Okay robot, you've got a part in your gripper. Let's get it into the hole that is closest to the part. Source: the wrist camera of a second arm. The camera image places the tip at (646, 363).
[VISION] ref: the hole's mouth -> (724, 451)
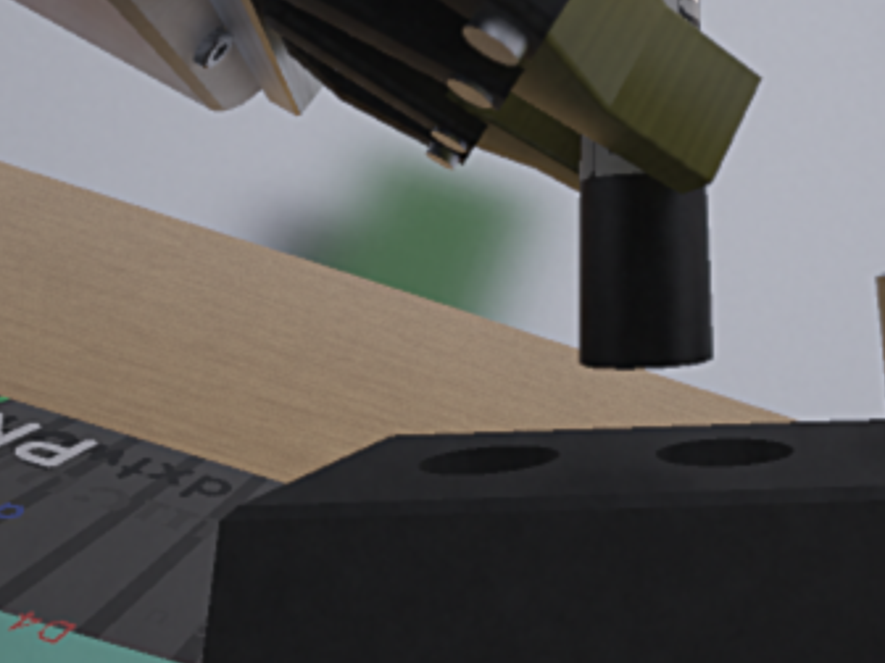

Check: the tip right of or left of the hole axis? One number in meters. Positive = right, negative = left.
-0.0079

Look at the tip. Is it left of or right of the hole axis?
left

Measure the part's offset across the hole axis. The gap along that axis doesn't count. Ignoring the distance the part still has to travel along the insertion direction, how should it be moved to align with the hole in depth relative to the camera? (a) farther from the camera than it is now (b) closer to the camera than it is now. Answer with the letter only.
a

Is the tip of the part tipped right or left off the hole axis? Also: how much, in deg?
0°

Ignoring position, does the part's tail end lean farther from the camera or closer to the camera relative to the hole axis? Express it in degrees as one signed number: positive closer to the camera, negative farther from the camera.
+1
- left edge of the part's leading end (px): (578, 365)
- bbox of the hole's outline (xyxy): [655, 438, 794, 466]
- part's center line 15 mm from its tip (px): (643, 218)
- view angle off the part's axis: 85°
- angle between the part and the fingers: 61°
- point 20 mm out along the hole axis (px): (715, 256)
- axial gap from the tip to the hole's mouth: 0.0093 m
